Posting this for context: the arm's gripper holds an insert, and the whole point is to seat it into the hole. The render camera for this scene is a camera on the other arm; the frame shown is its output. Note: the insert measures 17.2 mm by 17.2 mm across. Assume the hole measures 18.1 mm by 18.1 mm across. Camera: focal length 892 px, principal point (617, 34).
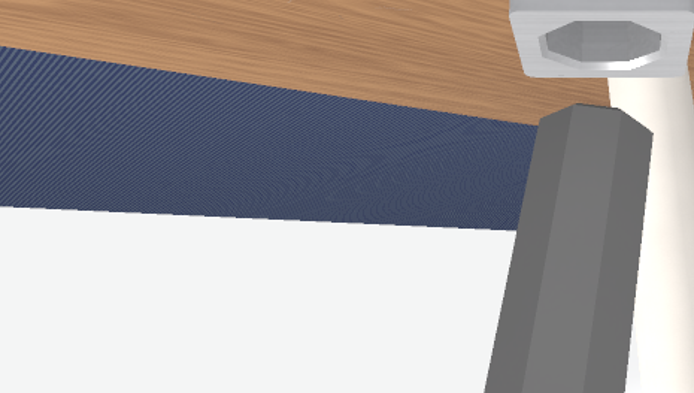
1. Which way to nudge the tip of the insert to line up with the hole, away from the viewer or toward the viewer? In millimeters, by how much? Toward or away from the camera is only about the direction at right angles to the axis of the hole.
1.1 mm toward
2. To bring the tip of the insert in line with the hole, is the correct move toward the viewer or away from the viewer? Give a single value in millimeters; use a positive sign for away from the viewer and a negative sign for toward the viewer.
-1.1
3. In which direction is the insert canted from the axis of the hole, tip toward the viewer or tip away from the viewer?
away
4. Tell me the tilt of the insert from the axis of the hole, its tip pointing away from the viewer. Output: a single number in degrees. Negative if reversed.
14
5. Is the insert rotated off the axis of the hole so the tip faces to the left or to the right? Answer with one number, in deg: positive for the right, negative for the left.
7
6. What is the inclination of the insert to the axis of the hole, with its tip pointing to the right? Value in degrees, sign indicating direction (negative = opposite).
7
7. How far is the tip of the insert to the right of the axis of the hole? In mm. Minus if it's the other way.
-1.0
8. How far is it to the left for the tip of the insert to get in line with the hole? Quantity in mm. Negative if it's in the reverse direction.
-1.0
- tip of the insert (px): (596, 132)
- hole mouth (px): (603, 47)
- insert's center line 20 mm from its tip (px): (577, 253)
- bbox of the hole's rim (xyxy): [545, 23, 661, 67]
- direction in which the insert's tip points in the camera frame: [0.12, -0.78, 0.61]
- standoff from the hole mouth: 13.7 mm
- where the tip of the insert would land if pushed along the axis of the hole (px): (597, 49)
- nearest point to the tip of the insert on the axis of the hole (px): (603, 130)
